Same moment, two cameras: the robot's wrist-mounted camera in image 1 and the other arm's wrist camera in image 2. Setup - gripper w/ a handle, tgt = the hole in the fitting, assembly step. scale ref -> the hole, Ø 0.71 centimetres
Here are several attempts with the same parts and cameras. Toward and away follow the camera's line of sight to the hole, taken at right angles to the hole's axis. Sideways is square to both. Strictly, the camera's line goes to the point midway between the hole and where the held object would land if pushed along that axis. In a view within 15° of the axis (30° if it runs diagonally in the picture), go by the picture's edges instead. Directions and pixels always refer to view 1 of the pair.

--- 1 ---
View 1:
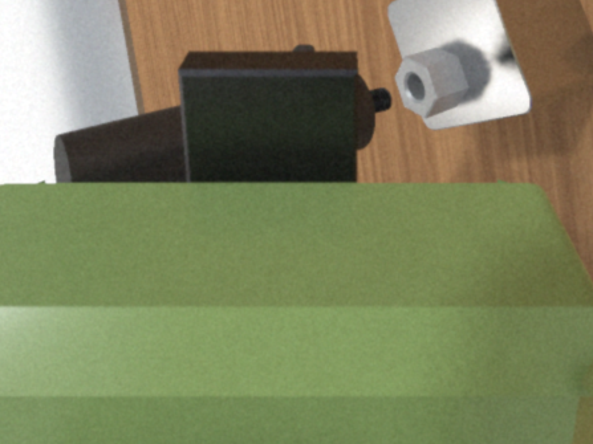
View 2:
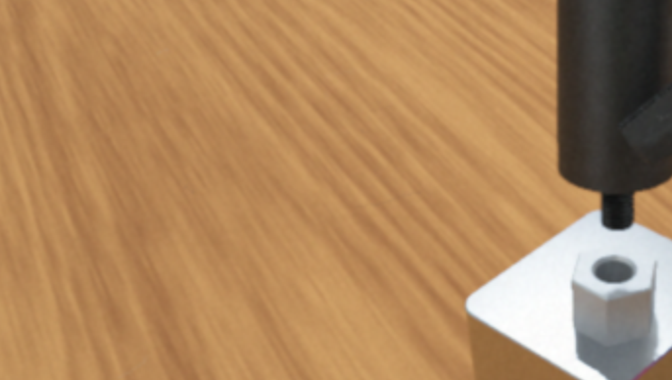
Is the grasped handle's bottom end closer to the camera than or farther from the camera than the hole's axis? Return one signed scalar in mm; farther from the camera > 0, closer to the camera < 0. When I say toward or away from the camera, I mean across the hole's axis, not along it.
0
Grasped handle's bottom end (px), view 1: (385, 98)
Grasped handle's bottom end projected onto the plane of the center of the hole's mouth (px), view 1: (415, 88)

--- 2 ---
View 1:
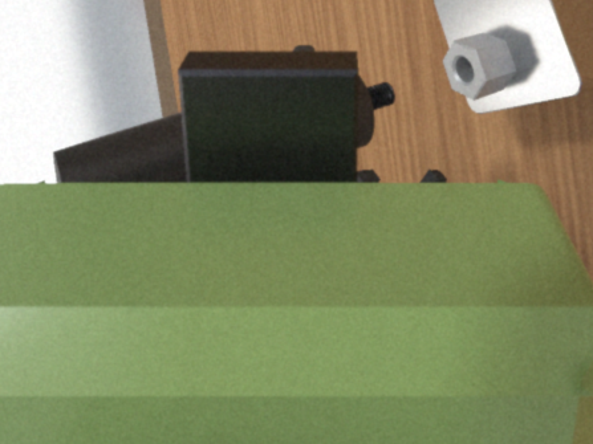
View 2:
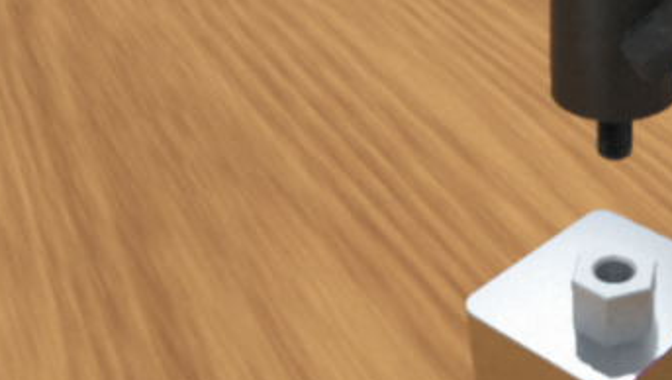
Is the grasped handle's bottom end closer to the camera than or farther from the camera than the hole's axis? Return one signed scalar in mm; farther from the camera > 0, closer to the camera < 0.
0
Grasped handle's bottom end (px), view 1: (388, 93)
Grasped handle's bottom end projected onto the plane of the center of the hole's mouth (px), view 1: (462, 70)

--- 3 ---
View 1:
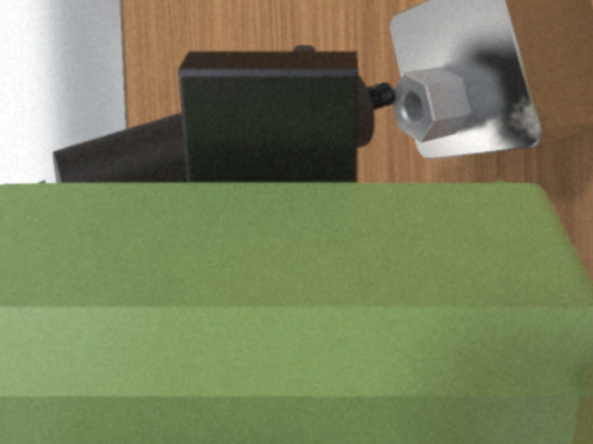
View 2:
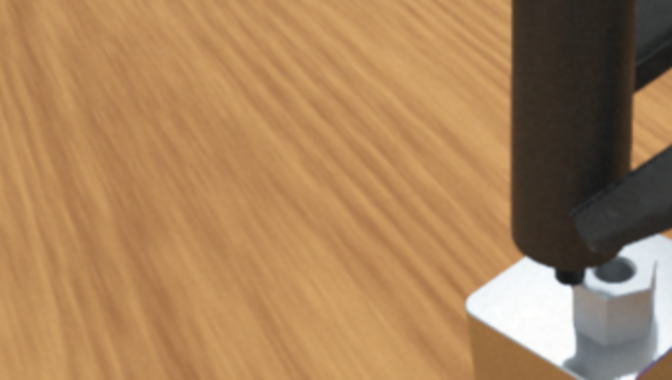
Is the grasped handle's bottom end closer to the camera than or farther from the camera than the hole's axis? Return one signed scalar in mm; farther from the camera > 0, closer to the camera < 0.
7
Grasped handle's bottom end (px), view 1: (388, 93)
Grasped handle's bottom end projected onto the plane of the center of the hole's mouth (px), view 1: (390, 92)

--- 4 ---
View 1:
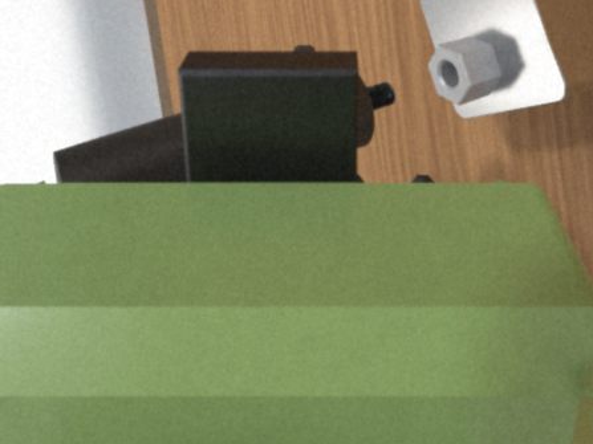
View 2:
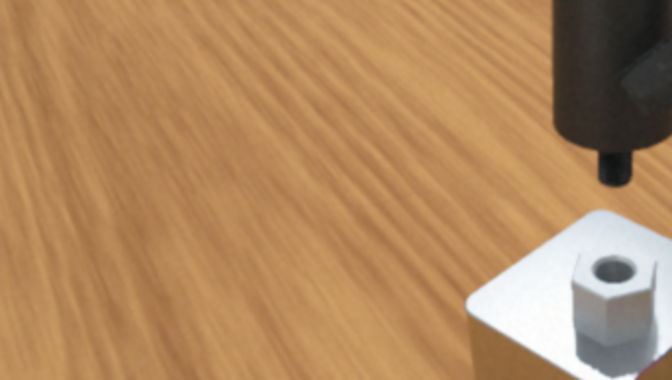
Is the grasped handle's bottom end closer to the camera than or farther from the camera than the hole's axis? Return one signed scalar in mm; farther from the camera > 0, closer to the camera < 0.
0
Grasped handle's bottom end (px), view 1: (388, 93)
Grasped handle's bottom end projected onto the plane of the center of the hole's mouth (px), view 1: (447, 75)
